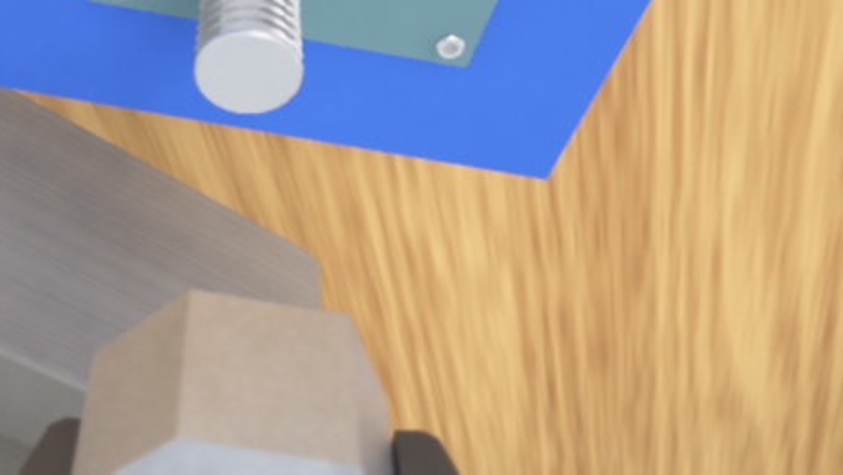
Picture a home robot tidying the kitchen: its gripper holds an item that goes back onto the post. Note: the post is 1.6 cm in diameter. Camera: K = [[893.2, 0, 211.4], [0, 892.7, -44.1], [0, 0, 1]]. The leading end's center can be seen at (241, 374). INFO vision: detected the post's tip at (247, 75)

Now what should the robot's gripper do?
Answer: It's lined up and straight, so slide it straight on.
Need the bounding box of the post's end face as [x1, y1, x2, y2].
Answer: [196, 35, 299, 113]
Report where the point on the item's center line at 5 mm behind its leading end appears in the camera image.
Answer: (239, 424)
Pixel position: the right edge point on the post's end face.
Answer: (299, 76)
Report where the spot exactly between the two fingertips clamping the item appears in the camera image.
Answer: (242, 433)
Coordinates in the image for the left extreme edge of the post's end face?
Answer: (196, 74)
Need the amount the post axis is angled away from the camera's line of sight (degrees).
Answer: 41 degrees
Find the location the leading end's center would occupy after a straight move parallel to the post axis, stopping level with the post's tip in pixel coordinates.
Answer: (247, 75)
